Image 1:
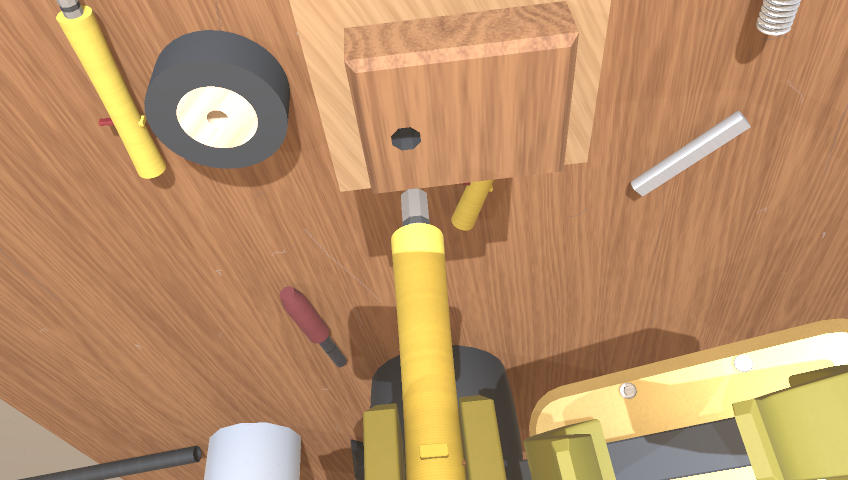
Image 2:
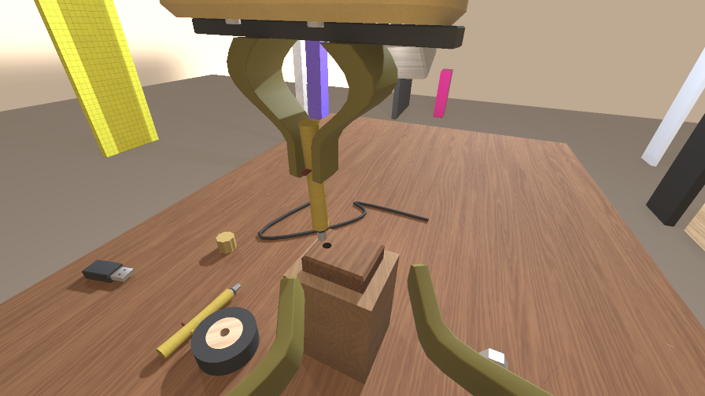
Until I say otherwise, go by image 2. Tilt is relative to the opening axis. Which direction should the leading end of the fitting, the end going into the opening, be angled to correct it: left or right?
left
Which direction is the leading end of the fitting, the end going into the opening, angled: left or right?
right
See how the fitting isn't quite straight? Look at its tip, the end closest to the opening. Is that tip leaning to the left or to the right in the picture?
Right
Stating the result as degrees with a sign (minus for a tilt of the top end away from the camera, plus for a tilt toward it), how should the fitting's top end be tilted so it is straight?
-3°
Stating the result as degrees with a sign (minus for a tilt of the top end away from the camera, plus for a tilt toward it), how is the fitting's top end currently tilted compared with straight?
+3°
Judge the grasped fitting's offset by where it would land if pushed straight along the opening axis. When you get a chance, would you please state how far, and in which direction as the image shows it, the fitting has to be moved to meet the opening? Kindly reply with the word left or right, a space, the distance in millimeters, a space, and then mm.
right 2.7 mm
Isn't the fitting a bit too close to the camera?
Yes
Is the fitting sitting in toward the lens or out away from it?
in
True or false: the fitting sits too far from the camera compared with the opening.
False
